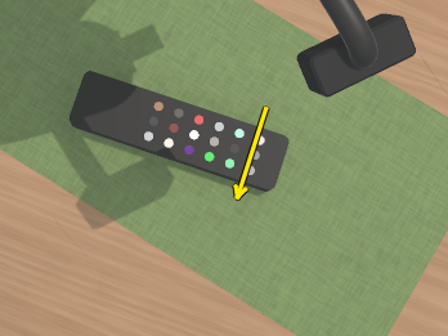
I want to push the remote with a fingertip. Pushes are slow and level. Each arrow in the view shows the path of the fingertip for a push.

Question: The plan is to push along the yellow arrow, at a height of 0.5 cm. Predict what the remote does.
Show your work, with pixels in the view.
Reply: The push goes from [266, 108] to [237, 197].
In the view, it goes mostly down.
The center of mass is at [178, 131].
The push's line passes right of the center of mass.
Pushing down, right of the center of mass, turns it clockwise.
Answer: It slides, and turns clockwise by about 35° (seen from above).
